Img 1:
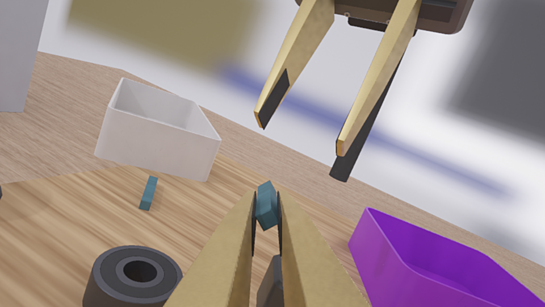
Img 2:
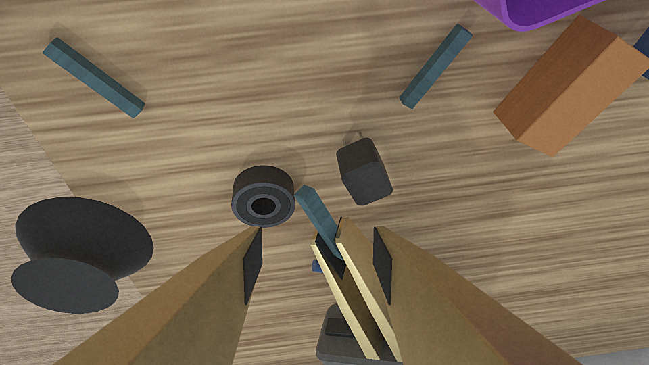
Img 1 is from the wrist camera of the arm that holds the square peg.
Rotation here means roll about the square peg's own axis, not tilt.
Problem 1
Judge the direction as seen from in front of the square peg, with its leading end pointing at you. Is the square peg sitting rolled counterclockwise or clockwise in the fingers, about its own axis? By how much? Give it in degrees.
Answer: clockwise, 28.4 deg
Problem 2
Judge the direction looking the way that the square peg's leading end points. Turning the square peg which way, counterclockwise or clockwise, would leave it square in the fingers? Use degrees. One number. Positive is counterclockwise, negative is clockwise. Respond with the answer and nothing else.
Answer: -28.4
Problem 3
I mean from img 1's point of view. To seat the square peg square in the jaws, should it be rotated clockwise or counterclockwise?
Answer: clockwise
